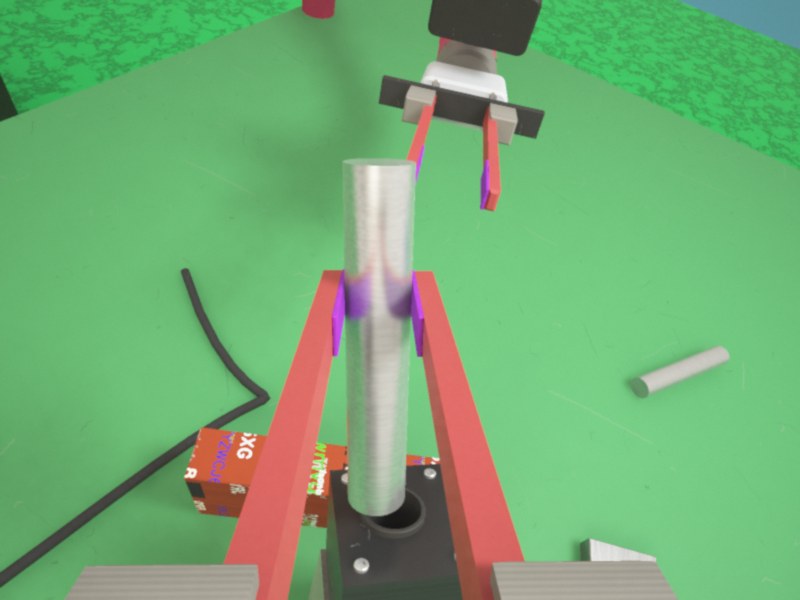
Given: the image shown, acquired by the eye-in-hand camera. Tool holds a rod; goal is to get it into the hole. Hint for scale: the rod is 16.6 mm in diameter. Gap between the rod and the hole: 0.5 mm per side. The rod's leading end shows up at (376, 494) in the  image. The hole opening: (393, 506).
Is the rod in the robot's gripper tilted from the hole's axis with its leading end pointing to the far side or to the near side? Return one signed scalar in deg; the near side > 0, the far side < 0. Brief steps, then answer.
Leading end at (376, 494)
50 mm back along its center line: (377, 338)
If it were straight, that would be at (389, 337)
The difference has a component of 1.3 px to the near side
At about 1.62 px/mm, that's 1.3 / 1.62 = 0.8 mm
Its rear end leans asin(0.8 / 50) = 1° that way, so its leading end points to the far side
=> -1

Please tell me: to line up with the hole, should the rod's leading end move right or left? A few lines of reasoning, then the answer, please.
Leading end at (376, 494), hole at (393, 506)
Gap along the axis ≈ 8.8 mm
Pushed straight in, it lands at (374, 518)
Its miss has a component of 17.6 px left
Scale that way ≈ 3.32 px/mm
Offset = 17.6 / 3.32 = 5.3 mm
=> Right

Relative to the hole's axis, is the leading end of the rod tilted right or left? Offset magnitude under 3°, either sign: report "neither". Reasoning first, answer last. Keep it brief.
Leading end at (376, 494)
50 mm back along its center line: (377, 338)
If it were straight, that would be at (389, 337)
The difference has a component of 12.0 px left
At about 3.89 px/mm, that's 12.0 / 3.89 = 3.1 mm
Its rear end leans asin(3.1 / 50) = 4° that way, so its leading end points right
=> Right

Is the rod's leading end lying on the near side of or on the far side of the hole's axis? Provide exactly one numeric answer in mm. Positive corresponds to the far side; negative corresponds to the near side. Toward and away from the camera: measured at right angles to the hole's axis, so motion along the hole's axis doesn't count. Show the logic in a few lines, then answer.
Leading end at (376, 494), hole at (393, 506)
Gap along the axis ≈ 8.8 mm
Pushed straight in, it lands at (374, 518)
Its miss has a component of 13.5 px to the near side
Scale that way ≈ 2.44 px/mm
Offset = 13.5 / 2.44 = 5.5 mm
=> -5.5
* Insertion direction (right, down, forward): [-0.08, 0.94, 0.34]
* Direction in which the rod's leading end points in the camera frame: [-0.02, 0.94, 0.35]
